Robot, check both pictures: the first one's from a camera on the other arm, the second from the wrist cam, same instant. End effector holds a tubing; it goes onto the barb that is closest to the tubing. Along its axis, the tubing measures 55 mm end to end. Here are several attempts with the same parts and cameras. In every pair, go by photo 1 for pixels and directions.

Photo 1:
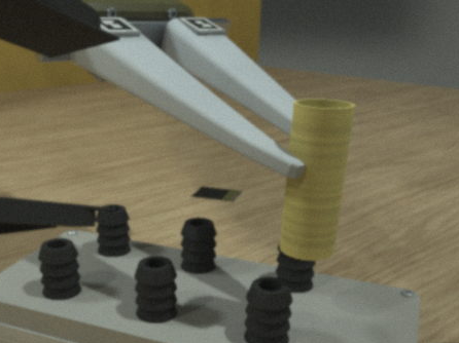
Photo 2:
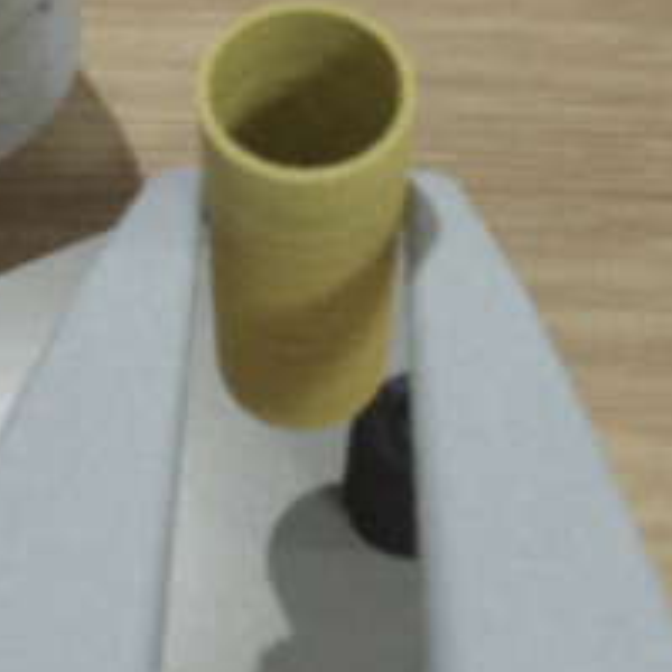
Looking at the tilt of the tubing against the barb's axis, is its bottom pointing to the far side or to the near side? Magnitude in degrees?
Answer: near side, 1.2°

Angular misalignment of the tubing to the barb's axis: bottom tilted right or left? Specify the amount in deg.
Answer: left, 1.0°

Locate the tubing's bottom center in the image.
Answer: (306, 249)

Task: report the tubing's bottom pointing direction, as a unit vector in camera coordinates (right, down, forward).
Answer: [-0.02, 0.92, 0.40]

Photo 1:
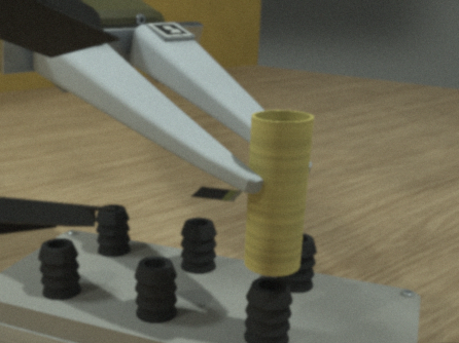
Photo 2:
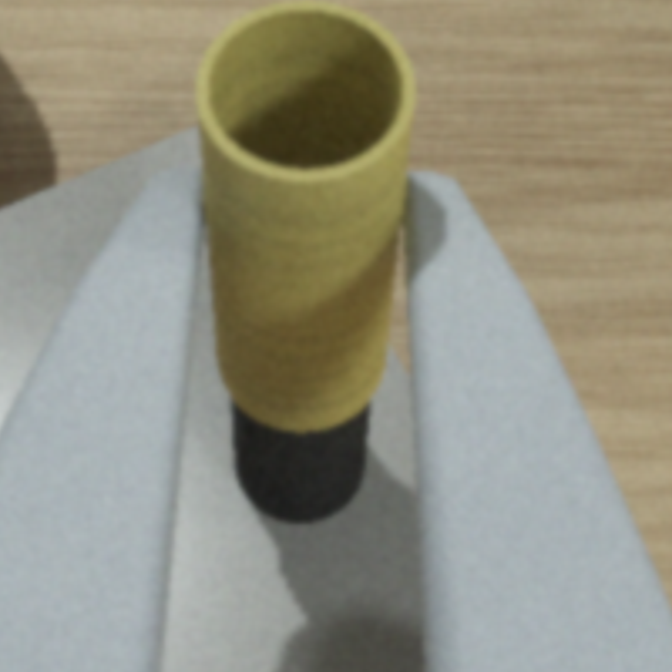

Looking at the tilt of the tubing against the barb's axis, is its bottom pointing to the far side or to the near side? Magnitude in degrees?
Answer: 0.0°

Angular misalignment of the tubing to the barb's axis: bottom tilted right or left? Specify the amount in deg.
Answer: 0.0°

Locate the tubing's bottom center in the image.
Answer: (271, 264)

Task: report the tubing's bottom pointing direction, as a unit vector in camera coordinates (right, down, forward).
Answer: [0.00, 0.91, 0.41]
